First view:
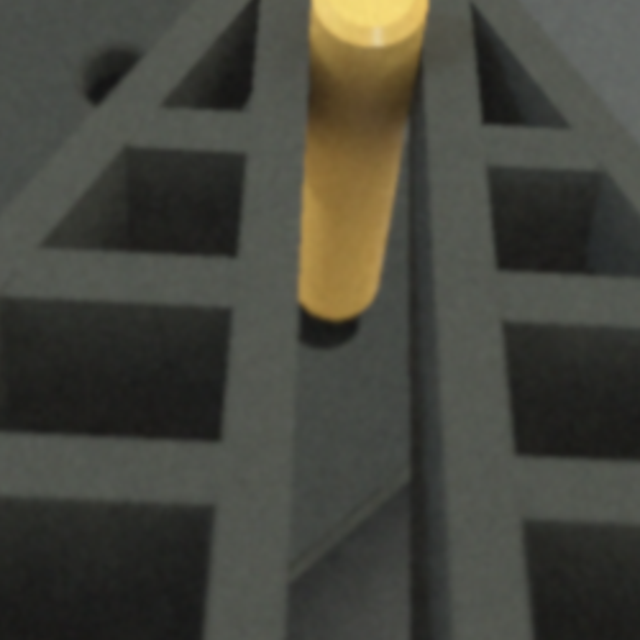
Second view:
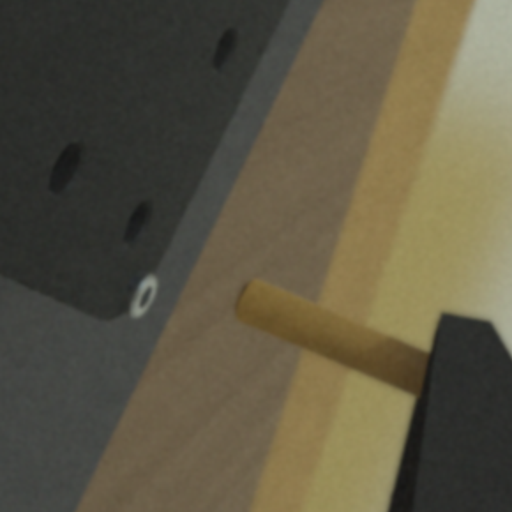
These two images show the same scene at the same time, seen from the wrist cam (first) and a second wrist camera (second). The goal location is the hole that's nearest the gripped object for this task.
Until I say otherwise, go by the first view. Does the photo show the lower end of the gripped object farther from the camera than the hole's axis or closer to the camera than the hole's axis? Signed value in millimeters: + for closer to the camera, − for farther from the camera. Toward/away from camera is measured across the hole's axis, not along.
5.2
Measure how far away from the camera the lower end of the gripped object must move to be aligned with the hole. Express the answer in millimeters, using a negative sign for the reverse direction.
5.2
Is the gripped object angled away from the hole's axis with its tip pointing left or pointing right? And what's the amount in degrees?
0°
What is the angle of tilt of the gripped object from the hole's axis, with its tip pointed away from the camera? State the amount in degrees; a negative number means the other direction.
0
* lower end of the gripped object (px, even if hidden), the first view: [334, 281]
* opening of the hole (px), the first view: [323, 309]
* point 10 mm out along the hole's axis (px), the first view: [329, 260]
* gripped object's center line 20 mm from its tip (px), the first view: [350, 153]
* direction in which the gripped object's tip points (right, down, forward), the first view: [-0.06, 0.54, 0.84]
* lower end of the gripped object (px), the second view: [242, 297]
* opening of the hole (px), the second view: [138, 223]
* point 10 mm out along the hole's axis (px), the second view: [203, 250]
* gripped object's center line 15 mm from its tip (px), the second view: [346, 342]
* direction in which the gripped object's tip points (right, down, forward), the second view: [-0.92, -0.37, 0.14]
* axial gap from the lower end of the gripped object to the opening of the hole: 18.6 mm
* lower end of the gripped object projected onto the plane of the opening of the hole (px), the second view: [117, 244]
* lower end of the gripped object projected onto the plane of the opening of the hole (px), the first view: [323, 373]
